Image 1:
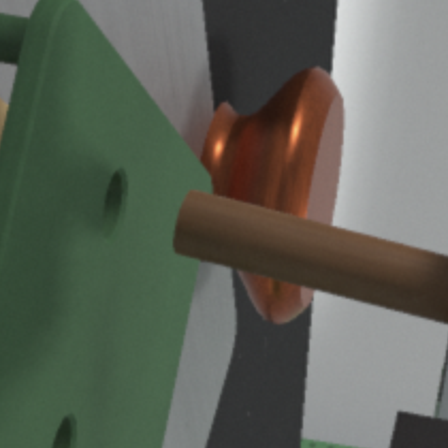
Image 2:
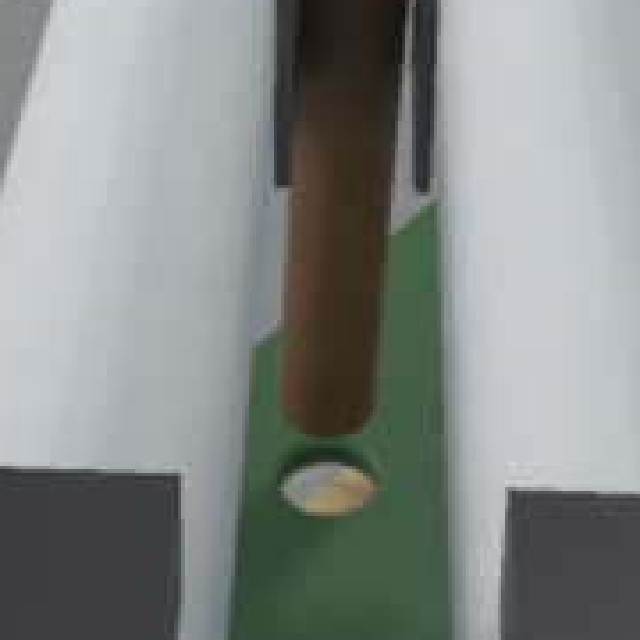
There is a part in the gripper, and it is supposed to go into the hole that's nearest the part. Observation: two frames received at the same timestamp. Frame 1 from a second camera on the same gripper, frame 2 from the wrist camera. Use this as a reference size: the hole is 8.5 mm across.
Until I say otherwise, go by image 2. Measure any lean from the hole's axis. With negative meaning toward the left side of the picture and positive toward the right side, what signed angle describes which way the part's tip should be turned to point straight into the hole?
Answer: +4°
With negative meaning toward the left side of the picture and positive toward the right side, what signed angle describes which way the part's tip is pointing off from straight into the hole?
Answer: -4°
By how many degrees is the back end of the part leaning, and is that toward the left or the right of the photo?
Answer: 4°, toward the right.
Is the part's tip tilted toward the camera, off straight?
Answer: No.
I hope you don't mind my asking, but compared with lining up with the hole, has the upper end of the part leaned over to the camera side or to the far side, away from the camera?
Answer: Camera side
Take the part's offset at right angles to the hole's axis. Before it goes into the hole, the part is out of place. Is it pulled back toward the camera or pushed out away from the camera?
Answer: Pulled back
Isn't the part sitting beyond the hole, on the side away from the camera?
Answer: No
